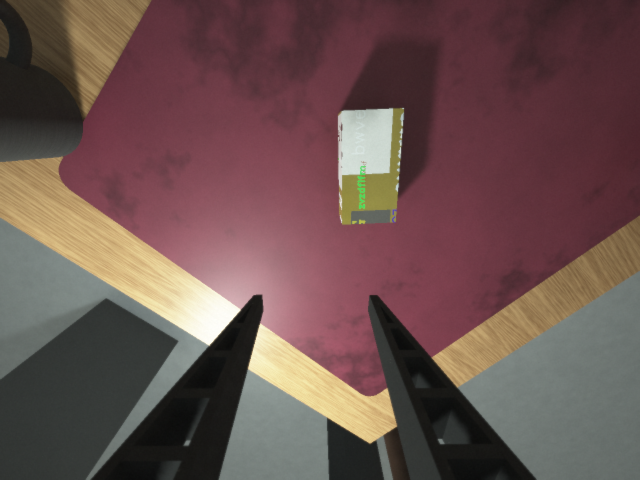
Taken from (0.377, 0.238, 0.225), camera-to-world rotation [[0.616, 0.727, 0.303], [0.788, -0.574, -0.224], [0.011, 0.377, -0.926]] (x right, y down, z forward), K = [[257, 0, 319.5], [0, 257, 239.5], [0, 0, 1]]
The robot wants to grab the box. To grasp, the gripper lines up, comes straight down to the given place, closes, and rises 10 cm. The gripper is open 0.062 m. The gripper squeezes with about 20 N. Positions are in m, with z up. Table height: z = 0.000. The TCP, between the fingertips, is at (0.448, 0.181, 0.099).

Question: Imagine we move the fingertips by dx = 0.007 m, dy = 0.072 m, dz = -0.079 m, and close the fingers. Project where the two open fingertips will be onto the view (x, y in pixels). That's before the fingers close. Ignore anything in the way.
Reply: (353, 203) and (428, 204)

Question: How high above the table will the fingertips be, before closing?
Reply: 0.019 m

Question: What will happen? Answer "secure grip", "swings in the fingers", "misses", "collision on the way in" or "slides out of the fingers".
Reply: collision on the way in
